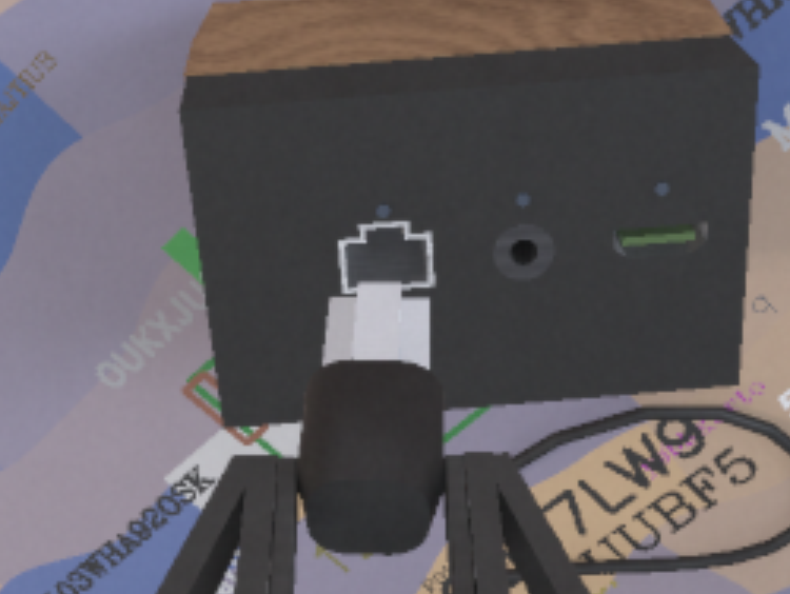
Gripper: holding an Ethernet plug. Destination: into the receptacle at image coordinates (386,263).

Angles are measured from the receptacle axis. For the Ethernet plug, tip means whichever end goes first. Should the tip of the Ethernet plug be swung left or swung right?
It should be swung left.

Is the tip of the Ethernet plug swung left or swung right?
It's swung right.

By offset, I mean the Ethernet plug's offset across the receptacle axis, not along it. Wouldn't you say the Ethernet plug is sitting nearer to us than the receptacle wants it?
Yes

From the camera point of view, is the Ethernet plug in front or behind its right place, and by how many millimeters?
In front, 14 mm

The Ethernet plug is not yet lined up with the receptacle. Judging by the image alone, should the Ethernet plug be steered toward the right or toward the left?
Toward the right

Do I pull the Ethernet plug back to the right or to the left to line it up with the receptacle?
right

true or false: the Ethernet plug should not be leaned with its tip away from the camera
false

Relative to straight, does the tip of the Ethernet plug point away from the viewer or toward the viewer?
toward
